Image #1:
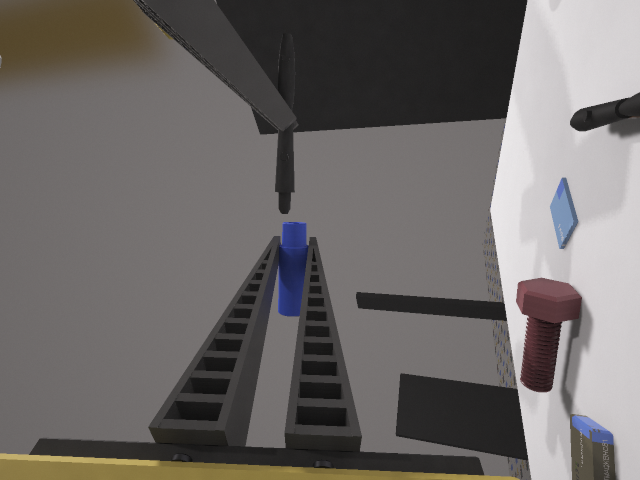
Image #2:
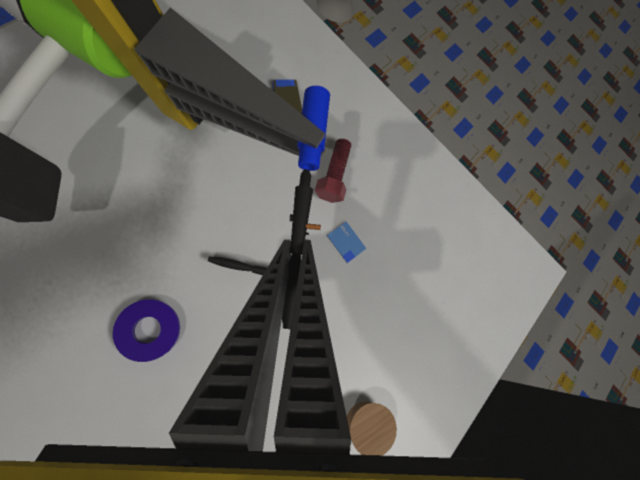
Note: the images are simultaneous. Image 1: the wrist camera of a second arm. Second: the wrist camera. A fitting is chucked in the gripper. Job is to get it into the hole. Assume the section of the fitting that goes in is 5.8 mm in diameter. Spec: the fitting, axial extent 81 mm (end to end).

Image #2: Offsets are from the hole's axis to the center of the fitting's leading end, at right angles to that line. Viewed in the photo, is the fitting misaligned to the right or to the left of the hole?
Left
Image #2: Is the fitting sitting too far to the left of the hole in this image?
Yes
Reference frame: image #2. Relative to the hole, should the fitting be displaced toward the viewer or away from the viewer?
Away from the viewer
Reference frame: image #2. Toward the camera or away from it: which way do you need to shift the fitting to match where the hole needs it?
Away
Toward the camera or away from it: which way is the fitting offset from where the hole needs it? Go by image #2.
Toward
